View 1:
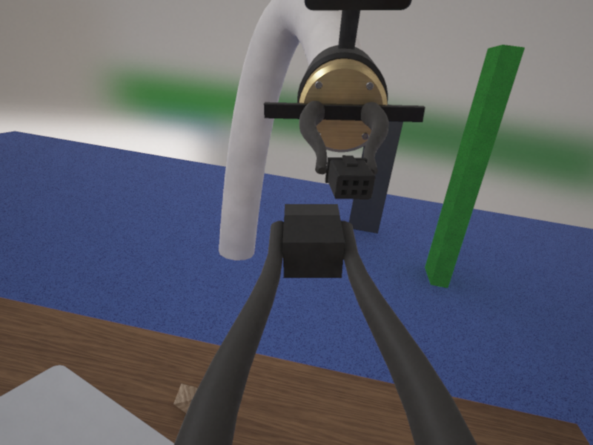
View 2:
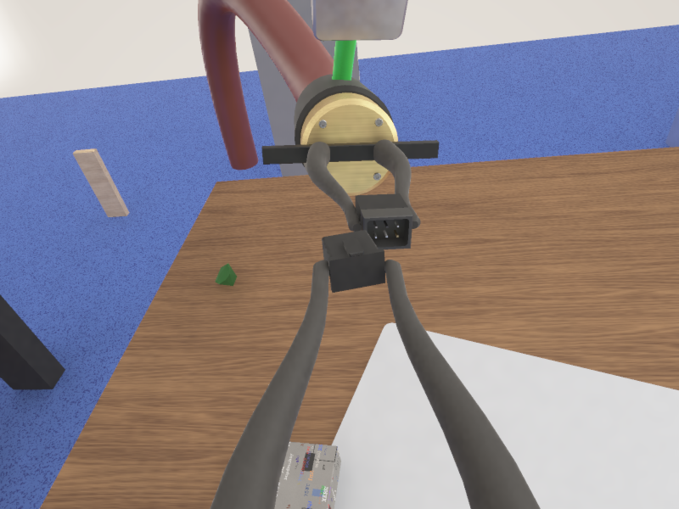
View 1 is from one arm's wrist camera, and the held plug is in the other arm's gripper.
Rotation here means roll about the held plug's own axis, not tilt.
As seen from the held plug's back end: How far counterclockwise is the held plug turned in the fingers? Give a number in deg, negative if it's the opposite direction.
4
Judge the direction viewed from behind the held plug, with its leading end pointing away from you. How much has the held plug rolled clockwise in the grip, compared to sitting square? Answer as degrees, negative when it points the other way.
-4
